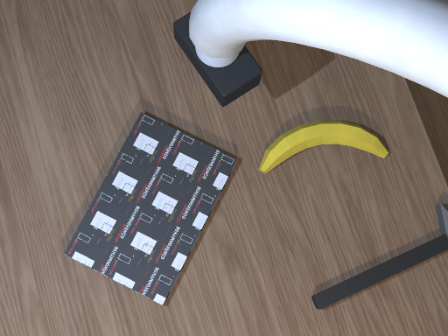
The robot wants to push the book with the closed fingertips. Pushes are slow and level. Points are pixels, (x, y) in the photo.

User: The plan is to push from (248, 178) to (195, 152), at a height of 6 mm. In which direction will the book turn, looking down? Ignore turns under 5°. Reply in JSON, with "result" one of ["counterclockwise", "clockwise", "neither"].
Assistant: {"result": "counterclockwise"}
